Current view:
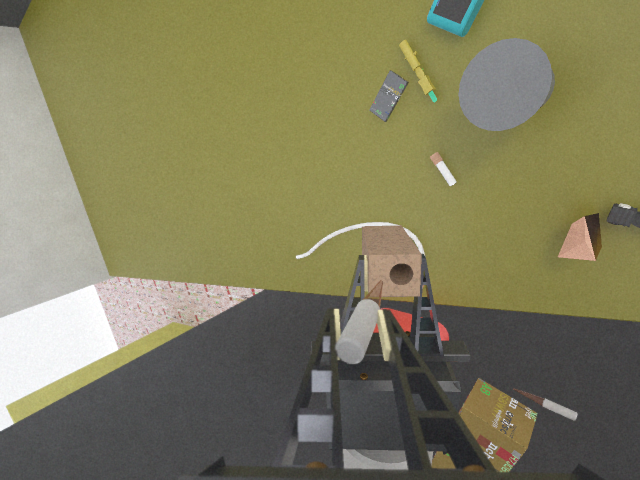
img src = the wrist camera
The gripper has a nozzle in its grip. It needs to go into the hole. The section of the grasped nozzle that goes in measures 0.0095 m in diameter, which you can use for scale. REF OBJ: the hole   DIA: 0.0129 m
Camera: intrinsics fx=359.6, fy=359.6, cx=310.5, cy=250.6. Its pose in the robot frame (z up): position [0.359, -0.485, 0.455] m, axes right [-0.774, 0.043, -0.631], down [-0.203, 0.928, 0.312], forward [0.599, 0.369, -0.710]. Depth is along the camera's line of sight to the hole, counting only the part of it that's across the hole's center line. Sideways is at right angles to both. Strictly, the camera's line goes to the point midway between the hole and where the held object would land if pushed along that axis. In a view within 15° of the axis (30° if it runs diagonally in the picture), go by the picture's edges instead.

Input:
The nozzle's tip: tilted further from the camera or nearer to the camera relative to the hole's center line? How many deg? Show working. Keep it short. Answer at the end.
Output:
Tip at [381, 281]
50 mm back along its center line: [360, 326]
If it were straight, that would be at [395, 330]
The difference has a component of 12.1 px nearer to the camera
At about 2.28 px/mm, that's 12.1 / 2.28 = 5.3 mm
Its tail end leans asin(5.3 / 50) = 6° that way, so its tip points further from the camera
So: 6° further
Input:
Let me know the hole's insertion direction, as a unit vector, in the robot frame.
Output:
[0.57, 0.07, -0.82]
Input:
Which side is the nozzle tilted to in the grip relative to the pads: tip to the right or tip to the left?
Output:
Right
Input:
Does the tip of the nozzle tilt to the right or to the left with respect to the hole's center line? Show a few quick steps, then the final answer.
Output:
Tip at [381, 281]
50 mm back along its center line: [360, 326]
If it were straight, that would be at [395, 330]
The difference has a component of 31.2 px to the left
At about 2.54 px/mm, that's 31.2 / 2.54 = 12.3 mm
Its tail end leans asin(12.3 / 50) = 14° that way, so its tip points to the right
So: Right
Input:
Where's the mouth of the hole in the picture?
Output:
[401, 274]
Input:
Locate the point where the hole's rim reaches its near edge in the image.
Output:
[397, 264]
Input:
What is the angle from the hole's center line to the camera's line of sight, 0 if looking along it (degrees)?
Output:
23
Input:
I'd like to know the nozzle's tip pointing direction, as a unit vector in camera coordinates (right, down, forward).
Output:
[0.34, -0.28, 0.90]
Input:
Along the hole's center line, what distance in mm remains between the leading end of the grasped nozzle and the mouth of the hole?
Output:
11.5 mm
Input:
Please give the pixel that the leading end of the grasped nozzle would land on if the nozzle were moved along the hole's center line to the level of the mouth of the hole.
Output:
[379, 273]
